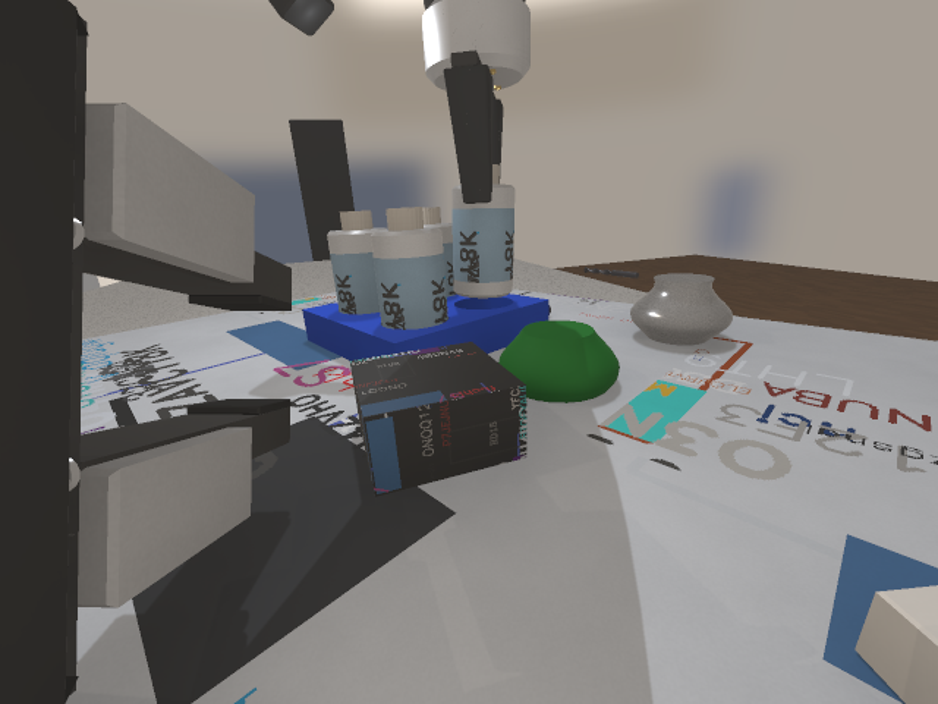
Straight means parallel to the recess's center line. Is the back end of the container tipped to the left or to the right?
right
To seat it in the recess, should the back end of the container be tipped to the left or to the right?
left
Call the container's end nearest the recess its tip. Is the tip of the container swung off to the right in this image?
No.
